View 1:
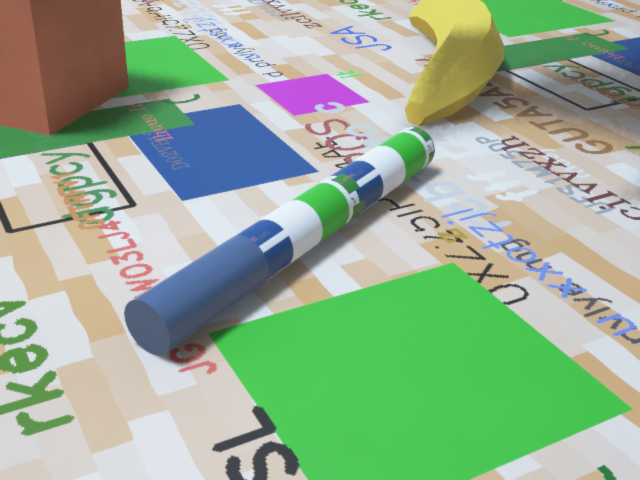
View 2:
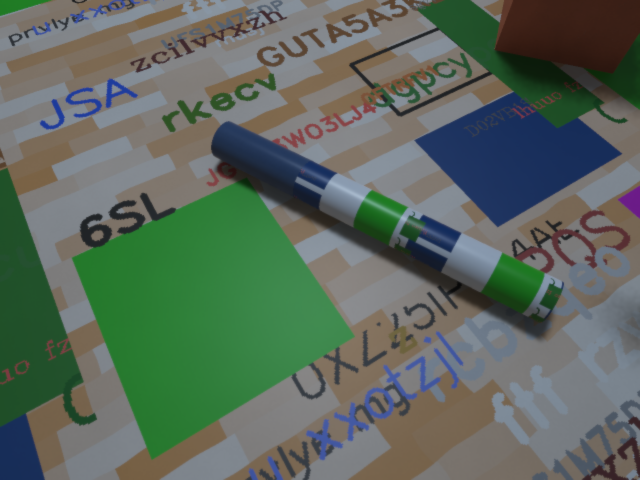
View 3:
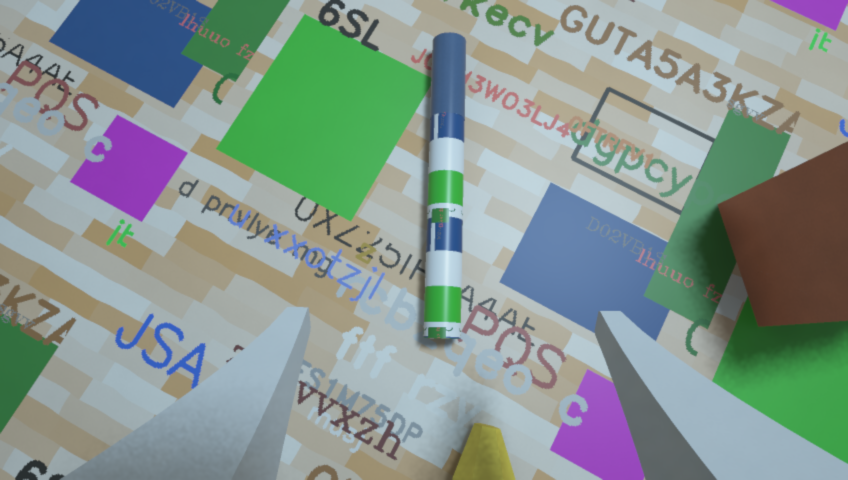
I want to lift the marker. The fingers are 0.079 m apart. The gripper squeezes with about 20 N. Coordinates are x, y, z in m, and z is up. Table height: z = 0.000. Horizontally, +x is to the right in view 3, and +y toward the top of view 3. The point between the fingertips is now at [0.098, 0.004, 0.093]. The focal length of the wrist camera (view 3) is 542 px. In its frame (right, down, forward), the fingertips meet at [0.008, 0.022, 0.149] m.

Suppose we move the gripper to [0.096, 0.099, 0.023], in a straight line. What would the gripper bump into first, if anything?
Nothing

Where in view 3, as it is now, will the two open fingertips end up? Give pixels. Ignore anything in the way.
[347, 108] and [528, 111]

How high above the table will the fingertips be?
0.023 m
